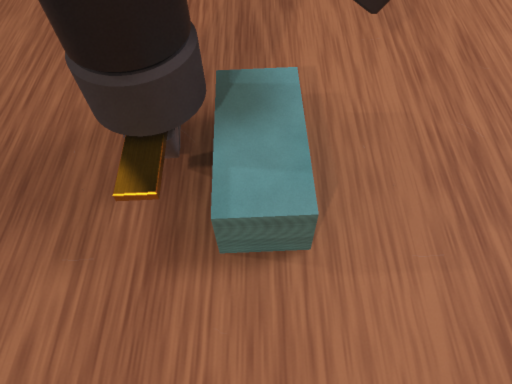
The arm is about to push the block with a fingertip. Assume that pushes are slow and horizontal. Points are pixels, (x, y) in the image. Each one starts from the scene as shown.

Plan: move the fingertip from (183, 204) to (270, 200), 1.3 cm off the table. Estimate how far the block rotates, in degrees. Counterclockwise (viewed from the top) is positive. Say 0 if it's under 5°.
32

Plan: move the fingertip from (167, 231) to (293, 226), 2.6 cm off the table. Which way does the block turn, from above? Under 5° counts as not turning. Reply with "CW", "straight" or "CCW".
CCW

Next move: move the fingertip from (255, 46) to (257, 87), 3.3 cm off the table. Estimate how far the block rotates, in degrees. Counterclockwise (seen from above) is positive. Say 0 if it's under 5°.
0

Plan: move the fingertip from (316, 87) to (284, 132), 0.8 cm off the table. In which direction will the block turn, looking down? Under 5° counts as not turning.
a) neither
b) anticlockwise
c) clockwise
b

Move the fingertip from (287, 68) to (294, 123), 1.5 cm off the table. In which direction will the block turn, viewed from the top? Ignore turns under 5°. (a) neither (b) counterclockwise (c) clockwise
c

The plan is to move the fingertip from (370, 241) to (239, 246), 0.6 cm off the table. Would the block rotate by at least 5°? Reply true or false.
true

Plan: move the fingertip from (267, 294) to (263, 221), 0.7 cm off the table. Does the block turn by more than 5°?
No

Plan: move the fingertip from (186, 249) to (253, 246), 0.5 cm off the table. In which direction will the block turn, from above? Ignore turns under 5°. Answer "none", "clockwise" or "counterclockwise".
counterclockwise
